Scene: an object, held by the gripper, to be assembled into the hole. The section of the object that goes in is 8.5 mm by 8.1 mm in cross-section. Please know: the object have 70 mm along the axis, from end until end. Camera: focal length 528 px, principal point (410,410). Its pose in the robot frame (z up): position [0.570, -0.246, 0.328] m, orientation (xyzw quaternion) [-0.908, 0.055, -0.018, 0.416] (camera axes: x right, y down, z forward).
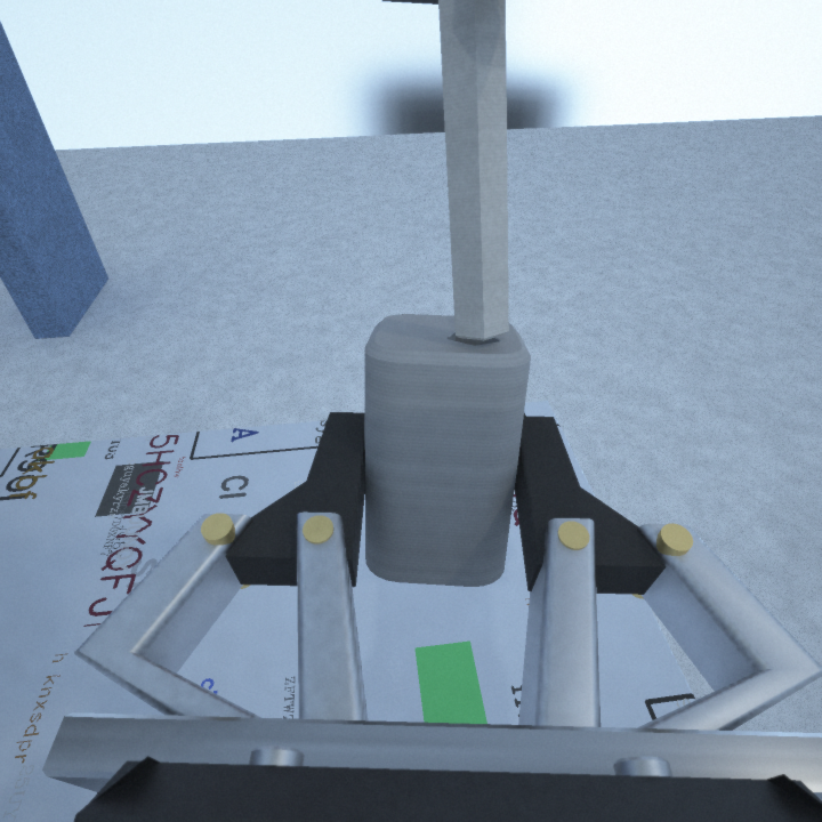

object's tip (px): (481,334)
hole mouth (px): (473,337)
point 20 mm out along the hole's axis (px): (483,211)
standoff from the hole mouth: 1.6 mm
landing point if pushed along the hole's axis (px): (480,343)

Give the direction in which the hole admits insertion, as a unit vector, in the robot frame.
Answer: [-0.08, -0.29, -0.95]

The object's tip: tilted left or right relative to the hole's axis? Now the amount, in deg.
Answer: right, 6°

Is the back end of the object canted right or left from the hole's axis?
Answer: left

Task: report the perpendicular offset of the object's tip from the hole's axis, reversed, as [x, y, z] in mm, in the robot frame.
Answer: [-0.4, 3.7, -1.1]

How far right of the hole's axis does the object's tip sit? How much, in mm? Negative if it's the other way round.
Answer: 1.3

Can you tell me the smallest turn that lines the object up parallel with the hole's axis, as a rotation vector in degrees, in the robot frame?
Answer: [1, 6, -2]

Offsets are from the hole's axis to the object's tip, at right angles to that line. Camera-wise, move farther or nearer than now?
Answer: Farther
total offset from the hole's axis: 3.8 mm
